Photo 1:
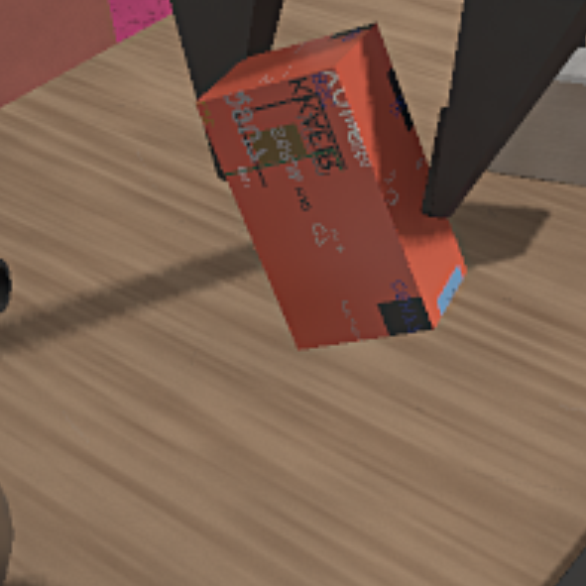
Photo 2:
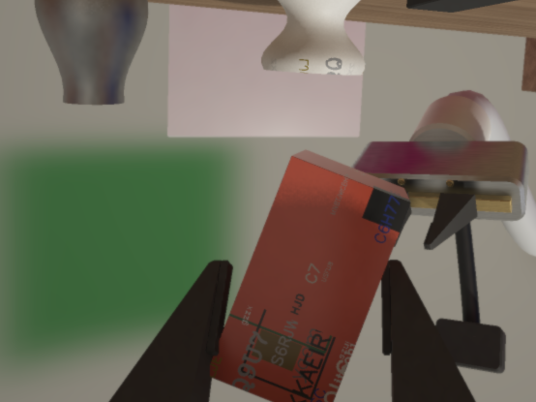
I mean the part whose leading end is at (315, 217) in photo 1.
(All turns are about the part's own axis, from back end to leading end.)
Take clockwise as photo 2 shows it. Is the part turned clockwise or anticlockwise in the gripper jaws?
Clockwise

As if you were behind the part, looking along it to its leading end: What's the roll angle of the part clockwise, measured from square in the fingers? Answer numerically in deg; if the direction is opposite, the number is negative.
+22
